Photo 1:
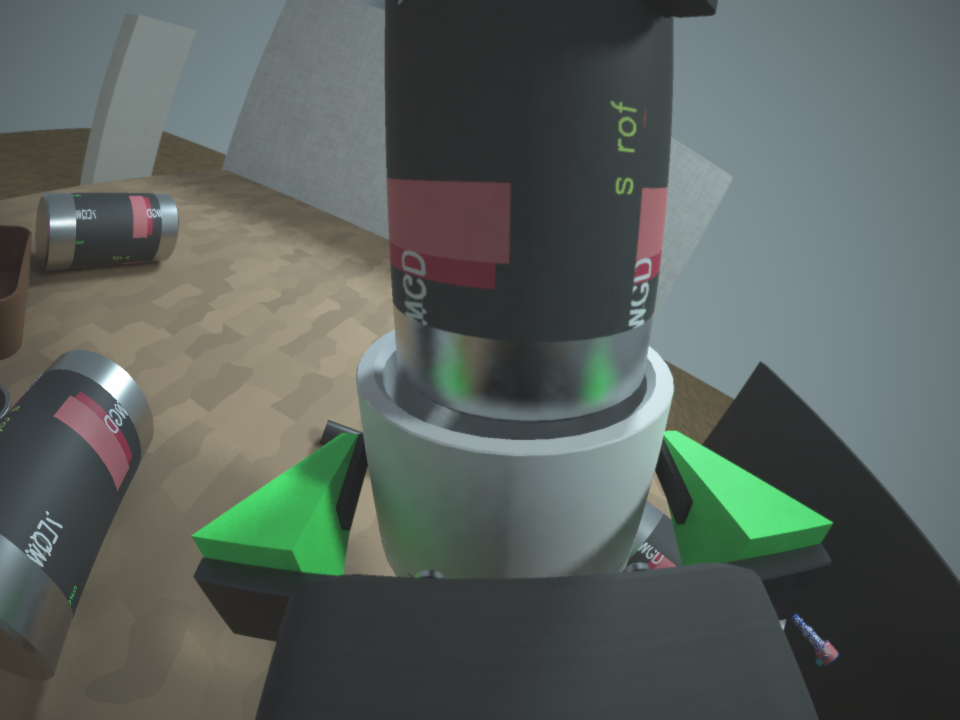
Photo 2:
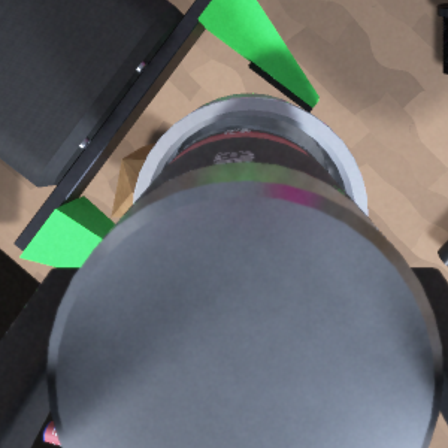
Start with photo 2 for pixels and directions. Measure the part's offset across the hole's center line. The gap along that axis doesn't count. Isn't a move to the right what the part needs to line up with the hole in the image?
Yes
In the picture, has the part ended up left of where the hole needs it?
Yes
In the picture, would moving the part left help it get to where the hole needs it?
No
